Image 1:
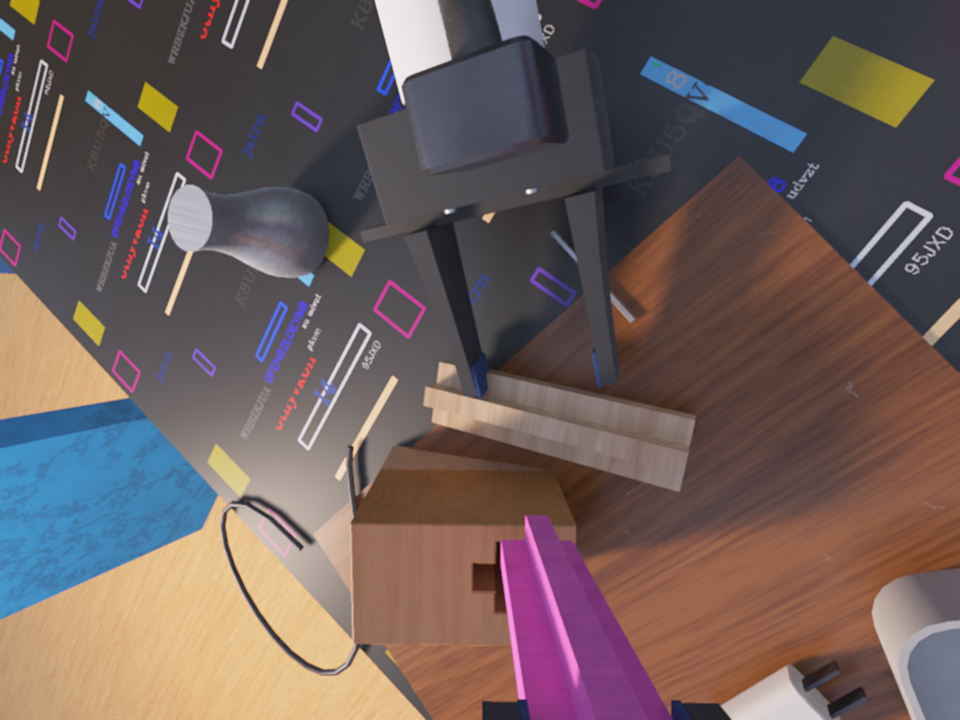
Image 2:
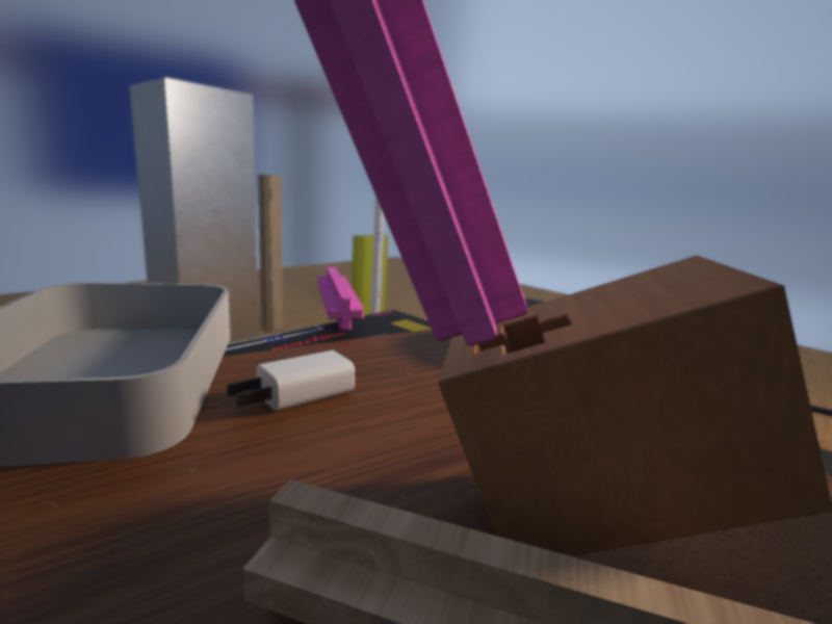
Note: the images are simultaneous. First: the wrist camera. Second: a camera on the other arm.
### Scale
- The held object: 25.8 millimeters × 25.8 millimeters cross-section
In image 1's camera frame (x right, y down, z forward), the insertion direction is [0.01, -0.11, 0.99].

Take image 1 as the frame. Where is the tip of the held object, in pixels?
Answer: (536, 550)

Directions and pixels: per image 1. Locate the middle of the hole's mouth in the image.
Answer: (510, 578)

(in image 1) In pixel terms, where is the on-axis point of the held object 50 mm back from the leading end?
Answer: (557, 615)

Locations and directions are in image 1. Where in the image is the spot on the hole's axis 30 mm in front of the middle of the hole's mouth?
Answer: (515, 627)

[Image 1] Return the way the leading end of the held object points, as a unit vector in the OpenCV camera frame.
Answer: [0.00, 0.02, 1.00]

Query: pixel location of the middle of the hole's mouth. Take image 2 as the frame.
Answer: (521, 332)

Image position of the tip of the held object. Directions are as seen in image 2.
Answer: (482, 324)

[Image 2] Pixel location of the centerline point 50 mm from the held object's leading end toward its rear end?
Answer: (414, 146)

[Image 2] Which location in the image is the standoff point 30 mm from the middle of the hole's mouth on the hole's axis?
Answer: (490, 241)

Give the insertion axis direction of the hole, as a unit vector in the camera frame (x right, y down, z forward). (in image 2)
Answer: [0.35, 0.92, 0.18]

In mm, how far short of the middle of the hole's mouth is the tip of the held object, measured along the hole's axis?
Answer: 11 mm

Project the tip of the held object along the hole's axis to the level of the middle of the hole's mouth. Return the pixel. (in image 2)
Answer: (494, 359)

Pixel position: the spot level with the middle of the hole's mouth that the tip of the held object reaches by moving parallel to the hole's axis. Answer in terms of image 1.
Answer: (532, 536)

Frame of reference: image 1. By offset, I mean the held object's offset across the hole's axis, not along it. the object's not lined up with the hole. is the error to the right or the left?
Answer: to the right

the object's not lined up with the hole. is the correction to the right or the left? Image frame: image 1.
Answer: to the left

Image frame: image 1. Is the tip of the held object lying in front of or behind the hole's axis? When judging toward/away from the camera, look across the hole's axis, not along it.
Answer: In front

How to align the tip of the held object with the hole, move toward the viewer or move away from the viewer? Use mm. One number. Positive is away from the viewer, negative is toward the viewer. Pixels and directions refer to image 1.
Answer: 15

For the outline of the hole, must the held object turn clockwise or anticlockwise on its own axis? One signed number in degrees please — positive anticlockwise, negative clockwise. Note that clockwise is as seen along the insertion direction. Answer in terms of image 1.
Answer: 0

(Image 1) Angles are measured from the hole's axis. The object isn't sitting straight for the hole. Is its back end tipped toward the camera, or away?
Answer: Toward

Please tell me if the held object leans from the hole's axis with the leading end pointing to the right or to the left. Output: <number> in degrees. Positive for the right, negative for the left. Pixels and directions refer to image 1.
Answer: -2
